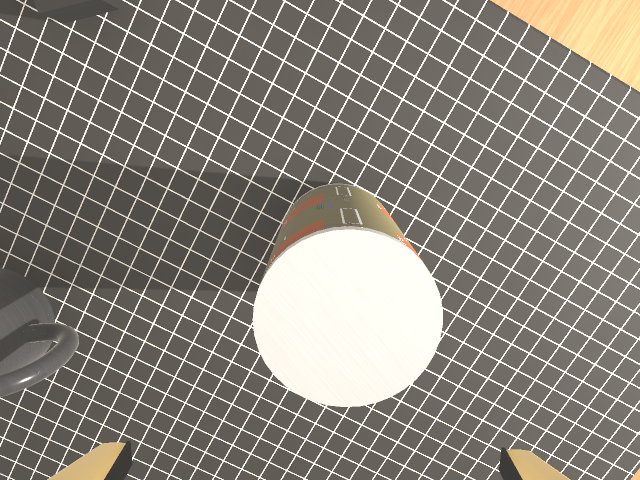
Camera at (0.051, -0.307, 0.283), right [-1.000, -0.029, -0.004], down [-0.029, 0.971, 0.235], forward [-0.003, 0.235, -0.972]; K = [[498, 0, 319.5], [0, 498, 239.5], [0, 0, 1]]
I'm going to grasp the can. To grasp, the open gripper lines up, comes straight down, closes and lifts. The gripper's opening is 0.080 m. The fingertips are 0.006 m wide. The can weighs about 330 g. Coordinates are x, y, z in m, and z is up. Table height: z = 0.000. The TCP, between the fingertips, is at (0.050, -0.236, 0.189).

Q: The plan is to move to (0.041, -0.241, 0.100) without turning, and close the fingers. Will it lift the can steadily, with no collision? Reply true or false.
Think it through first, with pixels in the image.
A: Open fingertips: (240, 292) and (446, 296)
Their height above the table: 0.100 m
Way in: clear.
The fingers overlap it by 0.022 m from their tips.
Width at the pads: 0.065 m
Once gripped, the pads press on it head-on.
Weight: about 330 g
Center of mass: (341, 270), 0.002 m horizontally from the middle of where it's gripped
The pads can hold that.
Answer: true
